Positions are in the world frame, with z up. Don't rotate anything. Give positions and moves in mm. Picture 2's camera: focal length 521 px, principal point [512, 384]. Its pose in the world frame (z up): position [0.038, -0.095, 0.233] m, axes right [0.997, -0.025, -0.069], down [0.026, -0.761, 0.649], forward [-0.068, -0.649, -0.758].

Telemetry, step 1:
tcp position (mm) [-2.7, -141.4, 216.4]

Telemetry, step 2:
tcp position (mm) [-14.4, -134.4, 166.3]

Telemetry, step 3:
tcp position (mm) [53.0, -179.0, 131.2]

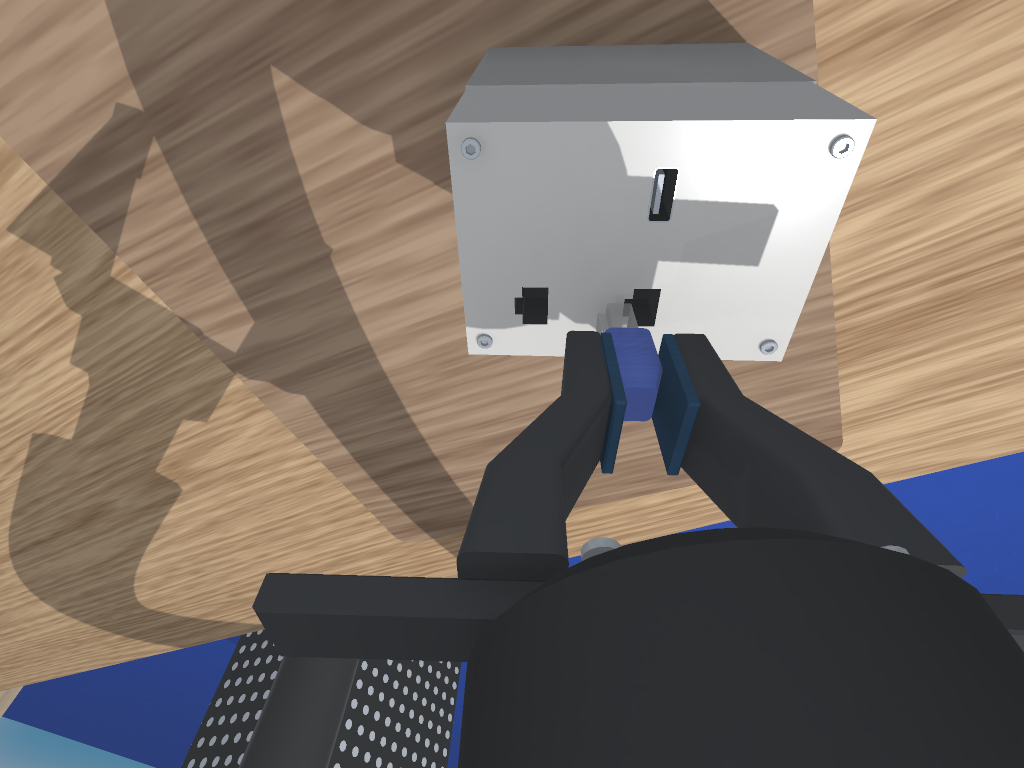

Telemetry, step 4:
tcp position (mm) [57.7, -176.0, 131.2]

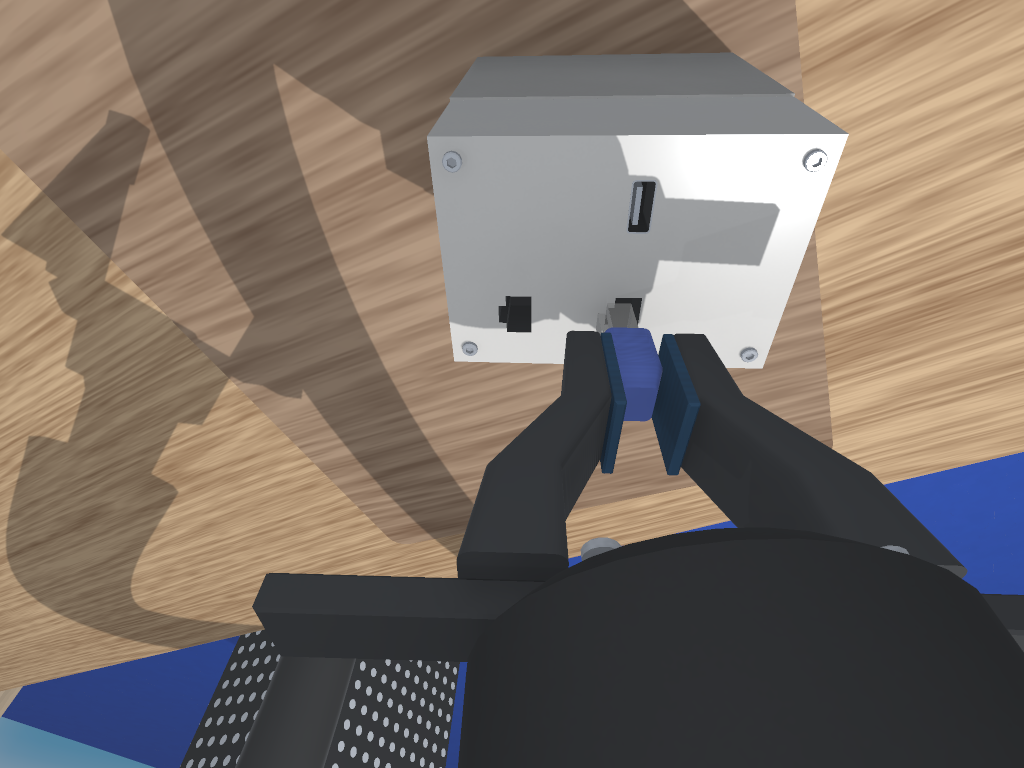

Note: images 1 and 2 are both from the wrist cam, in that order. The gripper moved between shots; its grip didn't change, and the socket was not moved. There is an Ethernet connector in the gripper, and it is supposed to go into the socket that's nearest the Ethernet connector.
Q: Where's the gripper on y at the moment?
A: -176.0
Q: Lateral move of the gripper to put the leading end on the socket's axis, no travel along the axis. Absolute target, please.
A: [60.7, -175.9, 131.2]
